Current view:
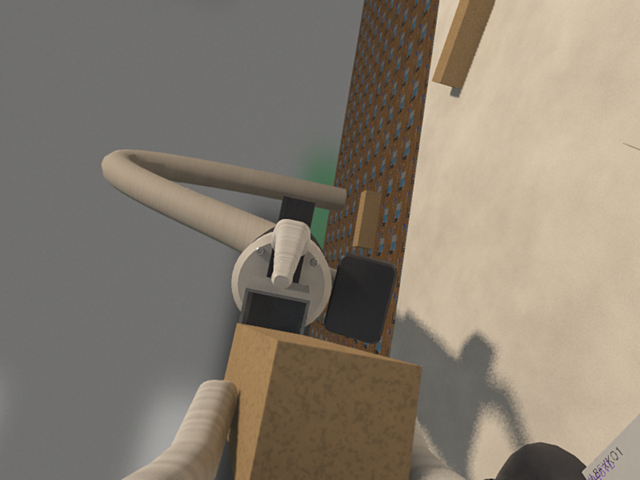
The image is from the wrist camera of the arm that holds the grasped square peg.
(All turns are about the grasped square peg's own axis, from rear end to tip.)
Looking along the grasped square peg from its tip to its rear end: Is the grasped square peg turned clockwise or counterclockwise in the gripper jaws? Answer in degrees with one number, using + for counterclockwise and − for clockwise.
9.3

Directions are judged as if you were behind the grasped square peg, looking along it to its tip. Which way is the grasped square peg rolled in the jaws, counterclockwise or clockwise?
clockwise

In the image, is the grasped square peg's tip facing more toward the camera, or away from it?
away
